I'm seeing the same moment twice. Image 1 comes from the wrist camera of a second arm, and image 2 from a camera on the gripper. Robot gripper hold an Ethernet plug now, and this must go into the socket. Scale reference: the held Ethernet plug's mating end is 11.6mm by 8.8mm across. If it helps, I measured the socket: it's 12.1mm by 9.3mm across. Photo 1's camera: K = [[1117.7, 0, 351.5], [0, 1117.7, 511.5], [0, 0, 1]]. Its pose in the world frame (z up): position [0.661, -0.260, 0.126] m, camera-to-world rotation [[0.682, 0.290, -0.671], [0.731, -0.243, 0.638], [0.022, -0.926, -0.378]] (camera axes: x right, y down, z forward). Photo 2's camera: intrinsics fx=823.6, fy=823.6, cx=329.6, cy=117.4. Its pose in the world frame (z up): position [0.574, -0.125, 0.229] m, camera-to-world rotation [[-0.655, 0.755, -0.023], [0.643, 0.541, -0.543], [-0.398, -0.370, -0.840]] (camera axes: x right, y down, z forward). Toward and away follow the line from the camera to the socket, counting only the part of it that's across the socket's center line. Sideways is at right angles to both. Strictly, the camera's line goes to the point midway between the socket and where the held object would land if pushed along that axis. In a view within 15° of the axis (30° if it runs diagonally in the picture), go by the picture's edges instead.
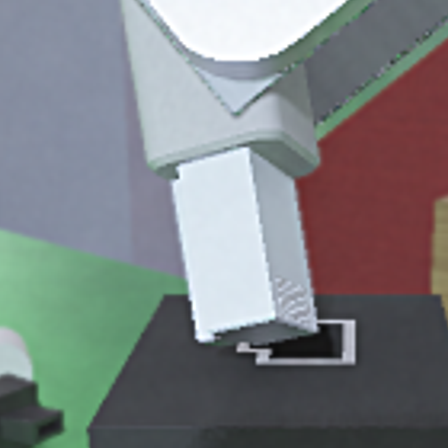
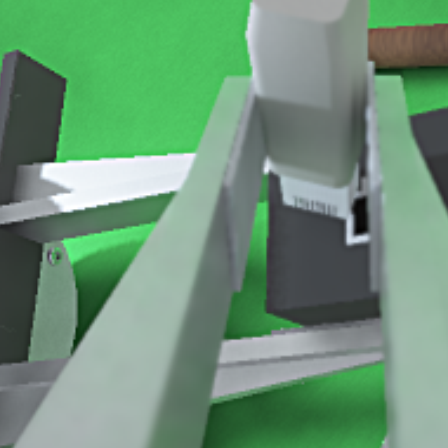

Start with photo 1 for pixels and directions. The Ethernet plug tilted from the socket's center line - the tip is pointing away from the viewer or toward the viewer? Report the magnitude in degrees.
Toward, 26°
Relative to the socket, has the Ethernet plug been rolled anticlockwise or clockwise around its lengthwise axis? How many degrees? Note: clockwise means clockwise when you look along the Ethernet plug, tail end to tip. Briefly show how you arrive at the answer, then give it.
Across its tip, its midline runs from (220,343) to (309,323)
Matched to the socket, that would run from (216,341) to (312,325)
So it's rolled about 15° clockwise
Answer: Clockwise, 15°
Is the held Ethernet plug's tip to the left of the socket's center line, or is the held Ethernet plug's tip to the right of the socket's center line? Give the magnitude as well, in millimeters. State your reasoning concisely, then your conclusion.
Tip at (264,333), socket at (308,340)
Gap along the axis ≈ 3.8 mm
Pushed straight in, it lands at (265,373)
Its miss has a component of 42.9 px to the left
Scale that way ≈ 10.38 px/mm
Offset = 42.9 / 10.38 = 4.1 mm
Answer: Left, 4.1 mm
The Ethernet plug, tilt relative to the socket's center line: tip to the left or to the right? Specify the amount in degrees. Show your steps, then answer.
Tip at (264,333)
10 mm back along its center line: (246,224)
If it were straight, that would be at (260,222)
The difference has a component of 15.4 px to the left
At about 11.28 px/mm, that's 15.4 / 11.28 = 1.4 mm
Its tail end leans asin(1.4 / 10) = 8° that way, so its tip points to the right
Answer: Right, 8°
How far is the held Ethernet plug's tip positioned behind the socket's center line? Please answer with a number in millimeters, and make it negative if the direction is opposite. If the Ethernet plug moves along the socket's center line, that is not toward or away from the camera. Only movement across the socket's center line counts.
-9.9
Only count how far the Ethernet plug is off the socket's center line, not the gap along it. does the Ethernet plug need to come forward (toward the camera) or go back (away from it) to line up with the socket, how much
back, 9.9 mm
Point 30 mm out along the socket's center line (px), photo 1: (302,14)
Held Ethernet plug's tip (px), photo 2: (321,196)
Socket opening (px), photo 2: (383,212)
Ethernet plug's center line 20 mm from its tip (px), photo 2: (316,132)
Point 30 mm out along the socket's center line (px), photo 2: (299,152)
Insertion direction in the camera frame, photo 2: [0.46, 0.38, 0.81]
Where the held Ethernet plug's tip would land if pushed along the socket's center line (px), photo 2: (331,202)
